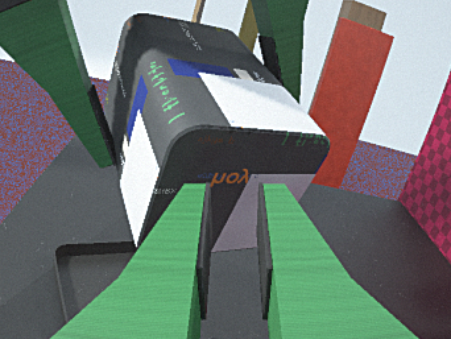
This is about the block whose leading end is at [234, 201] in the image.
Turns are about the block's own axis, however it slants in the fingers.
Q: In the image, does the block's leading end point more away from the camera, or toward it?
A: toward

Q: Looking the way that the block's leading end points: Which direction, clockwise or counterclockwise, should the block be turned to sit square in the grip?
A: clockwise

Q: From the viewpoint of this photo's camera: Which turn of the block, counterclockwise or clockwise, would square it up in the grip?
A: counterclockwise

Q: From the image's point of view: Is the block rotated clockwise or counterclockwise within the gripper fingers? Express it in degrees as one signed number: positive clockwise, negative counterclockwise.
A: 29.1

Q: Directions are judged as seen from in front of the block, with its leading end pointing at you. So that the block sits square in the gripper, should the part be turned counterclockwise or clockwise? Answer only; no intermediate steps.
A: counterclockwise
